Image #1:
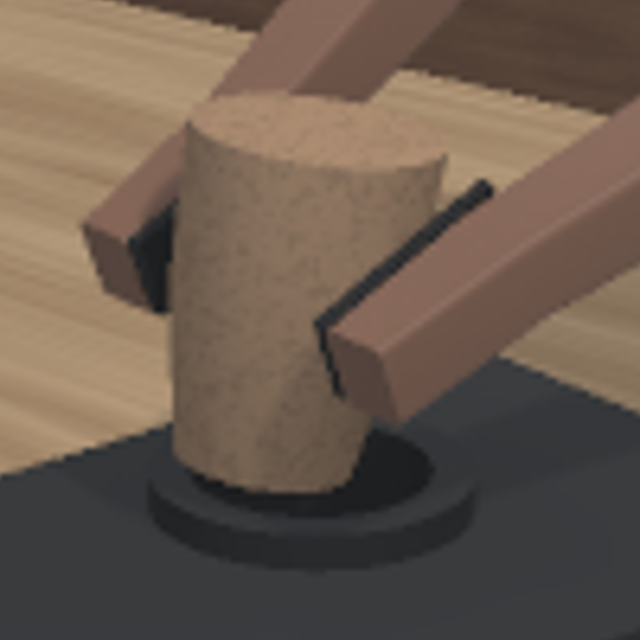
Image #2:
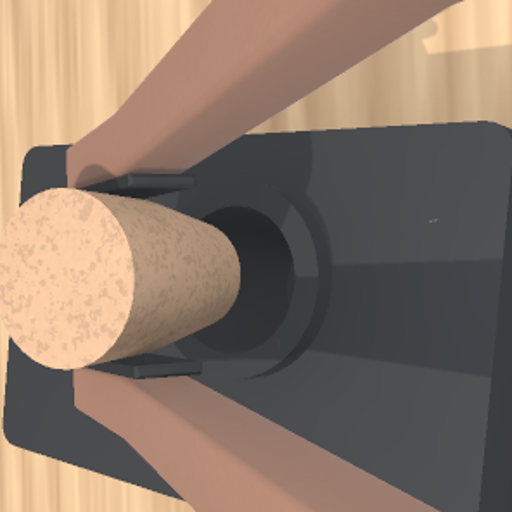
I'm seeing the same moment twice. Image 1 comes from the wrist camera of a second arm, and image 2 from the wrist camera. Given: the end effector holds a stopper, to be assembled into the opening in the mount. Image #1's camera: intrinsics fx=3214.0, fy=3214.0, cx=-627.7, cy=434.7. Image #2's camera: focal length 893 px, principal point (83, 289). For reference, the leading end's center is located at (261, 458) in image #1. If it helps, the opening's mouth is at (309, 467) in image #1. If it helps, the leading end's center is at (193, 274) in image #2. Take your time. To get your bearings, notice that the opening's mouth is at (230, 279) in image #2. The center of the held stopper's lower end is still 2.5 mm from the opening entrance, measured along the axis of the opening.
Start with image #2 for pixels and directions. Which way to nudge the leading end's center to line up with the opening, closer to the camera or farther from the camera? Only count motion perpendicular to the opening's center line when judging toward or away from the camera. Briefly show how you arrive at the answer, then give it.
Image #2: leading end at (193, 274), opening at (230, 279)
Image #1: leading end at (261, 458), opening at (309, 467)
Let g be the gap along the axis, d the offset away from image #2's camera, and s the offset downward in image #2
s ≈ -0.4 mm
In image #2 it looks 6.1 mm out along the axis: 0.6 g + 0.8 d = 6.1
In image #1 it looks 0.9 mm out along the axis: 0.91 g - 0.27 d - 0.31 s = 0.9
Solving: g = 2.5 mm, d = 5.7 mm
Answer: closer
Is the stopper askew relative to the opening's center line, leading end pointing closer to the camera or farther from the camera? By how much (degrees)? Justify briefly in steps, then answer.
If it were straight, the stopper would be seen about 39° from end-on
It's seen about 31° from end-on
Its rear end leans 39 - 31 = 8° closer to the camera, so its leading end points farther from the camera
Answer: 8° farther
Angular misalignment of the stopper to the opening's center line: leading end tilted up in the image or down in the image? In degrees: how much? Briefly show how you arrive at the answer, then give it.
Leading end at (193, 274)
30 mm back along its center line: (77, 278)
If it were straight, that would be at (55, 265)
The difference has a component of 11.7 px down in the image
At about 7.24 px/mm, that's 11.7 / 7.24 = 1.6 mm
Its rear end leans asin(1.6 / 30) = 3° that way, so its leading end points up in the image
Answer: 3° up
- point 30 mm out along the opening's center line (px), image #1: (313, 183)
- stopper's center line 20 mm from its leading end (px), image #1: (294, 267)
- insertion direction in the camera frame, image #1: [0.10, 0.92, 0.39]
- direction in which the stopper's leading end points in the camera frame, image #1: [-0.05, 0.92, 0.38]
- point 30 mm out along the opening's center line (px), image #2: (97, 270)
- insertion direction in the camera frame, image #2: [0.72, 0.03, 0.69]
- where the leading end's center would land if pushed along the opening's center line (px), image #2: (202, 275)
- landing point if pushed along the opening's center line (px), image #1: (261, 481)
